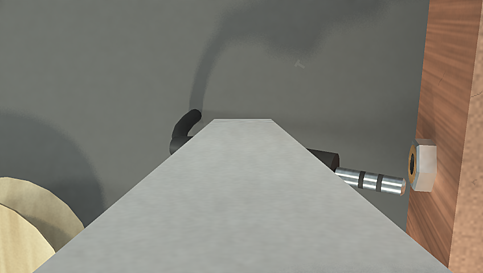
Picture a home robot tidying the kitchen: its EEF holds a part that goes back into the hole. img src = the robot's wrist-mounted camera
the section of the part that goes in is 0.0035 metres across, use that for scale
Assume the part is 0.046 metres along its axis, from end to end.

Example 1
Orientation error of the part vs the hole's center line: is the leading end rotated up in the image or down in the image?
Down

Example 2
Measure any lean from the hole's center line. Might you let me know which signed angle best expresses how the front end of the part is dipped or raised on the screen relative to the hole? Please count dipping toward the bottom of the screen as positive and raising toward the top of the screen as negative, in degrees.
+6°

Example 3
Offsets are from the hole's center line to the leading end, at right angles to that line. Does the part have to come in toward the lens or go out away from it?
in

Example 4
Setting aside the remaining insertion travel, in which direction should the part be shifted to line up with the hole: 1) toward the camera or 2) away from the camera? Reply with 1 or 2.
1

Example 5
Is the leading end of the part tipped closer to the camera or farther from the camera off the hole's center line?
Closer

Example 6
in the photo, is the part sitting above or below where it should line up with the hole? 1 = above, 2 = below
2

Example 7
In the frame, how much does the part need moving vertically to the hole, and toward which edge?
4.5 mm, toward the top edge
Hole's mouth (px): [412, 164]
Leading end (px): [404, 187]
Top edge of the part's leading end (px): [405, 181]
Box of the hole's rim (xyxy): [410, 153, 414, 174]
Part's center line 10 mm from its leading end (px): [353, 178]
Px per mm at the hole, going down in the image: 5.4
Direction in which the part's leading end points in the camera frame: [0.91, 0.15, -0.39]
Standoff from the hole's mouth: 0.5 mm
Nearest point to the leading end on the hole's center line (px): [409, 163]
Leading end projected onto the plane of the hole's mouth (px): [407, 187]
